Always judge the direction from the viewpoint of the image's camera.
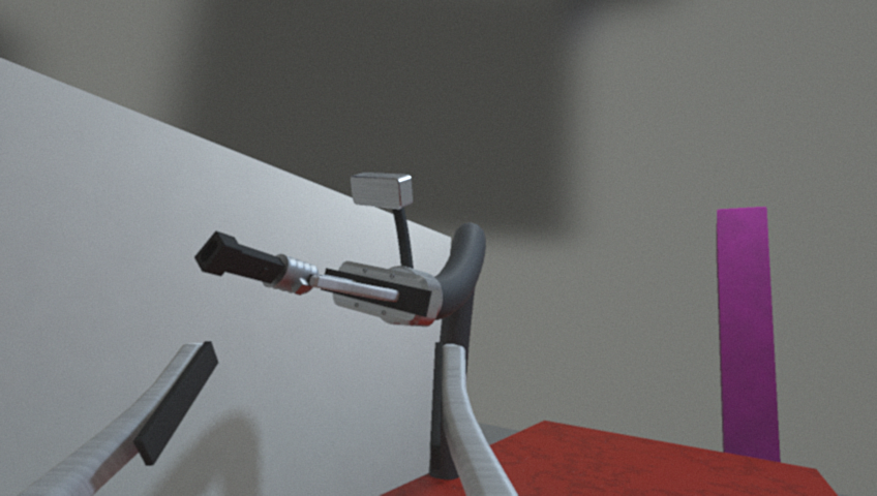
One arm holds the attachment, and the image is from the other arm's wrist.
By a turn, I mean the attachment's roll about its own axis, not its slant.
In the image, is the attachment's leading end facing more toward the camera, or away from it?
Toward
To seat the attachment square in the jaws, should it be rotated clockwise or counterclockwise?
Counterclockwise
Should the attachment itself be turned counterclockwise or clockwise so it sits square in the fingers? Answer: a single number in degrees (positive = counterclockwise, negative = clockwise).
31
